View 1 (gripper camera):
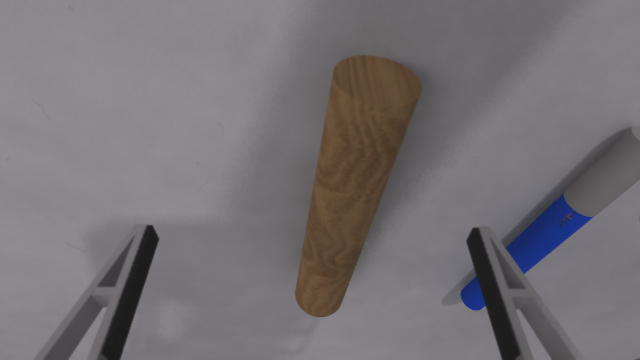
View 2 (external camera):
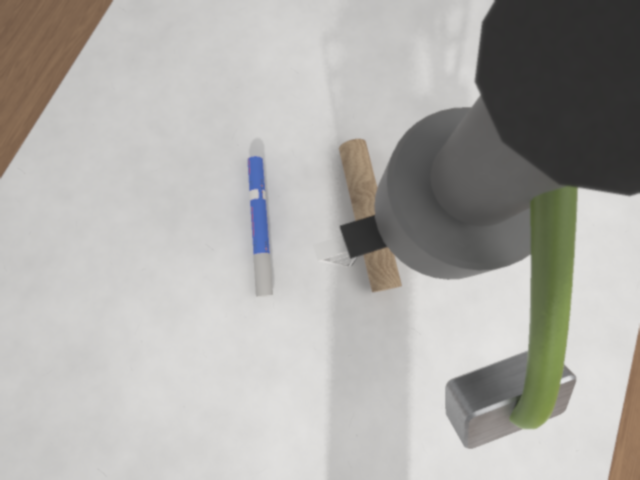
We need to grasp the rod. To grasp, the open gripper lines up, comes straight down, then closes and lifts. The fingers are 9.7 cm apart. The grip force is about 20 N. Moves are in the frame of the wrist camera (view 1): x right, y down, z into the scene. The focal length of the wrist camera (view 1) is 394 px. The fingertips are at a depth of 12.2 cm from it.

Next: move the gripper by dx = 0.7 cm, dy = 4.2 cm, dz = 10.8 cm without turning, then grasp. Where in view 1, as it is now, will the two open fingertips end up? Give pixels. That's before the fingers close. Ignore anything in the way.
[245, 279] and [410, 280]

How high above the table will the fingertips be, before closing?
1.1 cm

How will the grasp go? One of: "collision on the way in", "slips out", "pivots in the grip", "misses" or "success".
success
